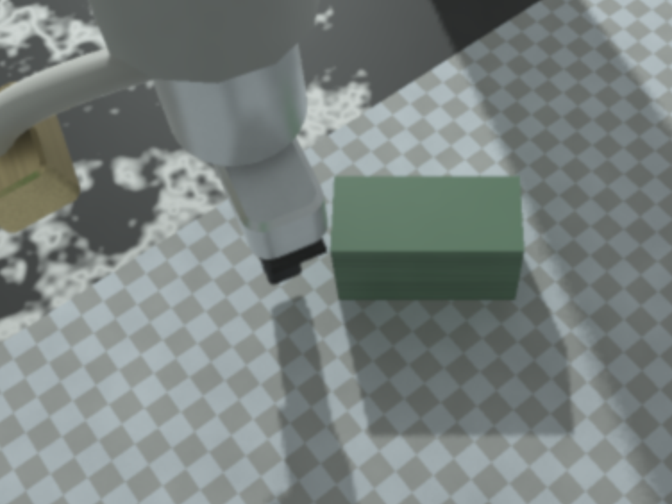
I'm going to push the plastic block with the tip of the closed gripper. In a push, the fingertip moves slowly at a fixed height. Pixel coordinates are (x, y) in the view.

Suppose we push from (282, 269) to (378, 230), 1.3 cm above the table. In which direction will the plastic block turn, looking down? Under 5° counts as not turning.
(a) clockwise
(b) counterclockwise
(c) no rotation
a

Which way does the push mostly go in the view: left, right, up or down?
right
